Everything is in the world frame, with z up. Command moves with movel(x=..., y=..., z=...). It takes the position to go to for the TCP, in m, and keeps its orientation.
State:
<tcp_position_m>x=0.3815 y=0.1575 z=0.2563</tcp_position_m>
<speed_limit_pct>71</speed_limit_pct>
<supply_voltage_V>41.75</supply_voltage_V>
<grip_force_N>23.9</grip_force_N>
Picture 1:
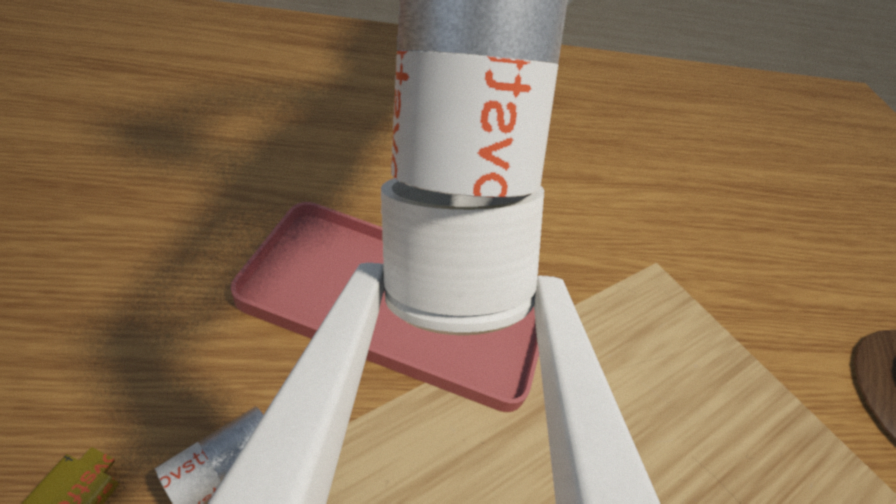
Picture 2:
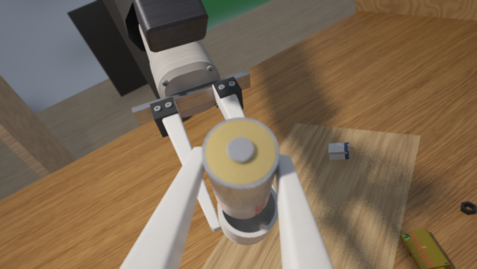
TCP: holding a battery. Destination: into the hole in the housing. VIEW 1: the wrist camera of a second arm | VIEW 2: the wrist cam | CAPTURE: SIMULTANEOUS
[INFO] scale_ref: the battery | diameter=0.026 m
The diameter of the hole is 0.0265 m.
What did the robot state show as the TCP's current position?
x=0.3815 y=0.1575 z=0.2563
